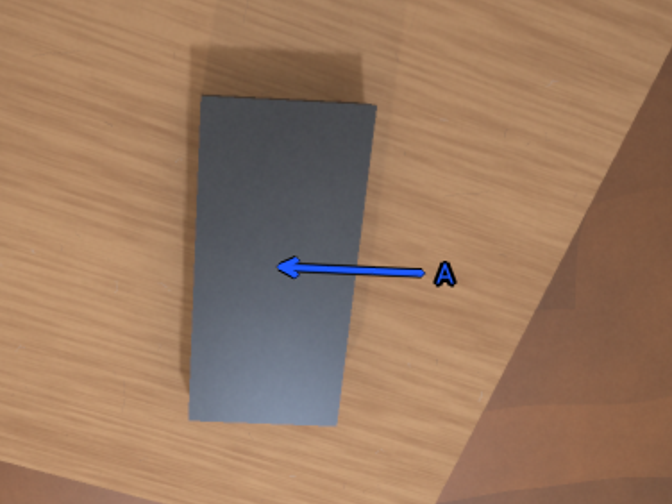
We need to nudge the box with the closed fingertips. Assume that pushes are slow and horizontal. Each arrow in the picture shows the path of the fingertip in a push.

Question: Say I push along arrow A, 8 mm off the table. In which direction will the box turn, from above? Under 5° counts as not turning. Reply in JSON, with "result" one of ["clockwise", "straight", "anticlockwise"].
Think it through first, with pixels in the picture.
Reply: The push goes from (420, 273) to (281, 266).
In the picture, it goes mostly left.
The center of mass is at (272, 268).
The push's line passes through the center of mass.
Pushing left, through the center of mass, slides it with almost no turn.
Answer: {"result": "straight"}
